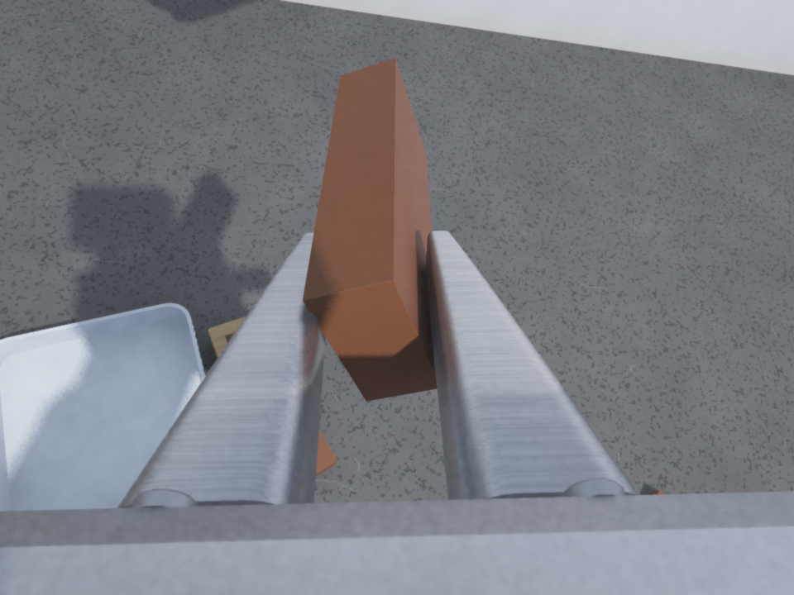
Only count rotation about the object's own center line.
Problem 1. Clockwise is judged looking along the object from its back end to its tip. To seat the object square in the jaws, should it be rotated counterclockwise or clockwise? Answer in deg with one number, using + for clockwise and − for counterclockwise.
18
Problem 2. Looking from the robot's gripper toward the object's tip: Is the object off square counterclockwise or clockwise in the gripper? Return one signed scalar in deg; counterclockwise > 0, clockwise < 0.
18
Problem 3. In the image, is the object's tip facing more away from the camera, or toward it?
Away
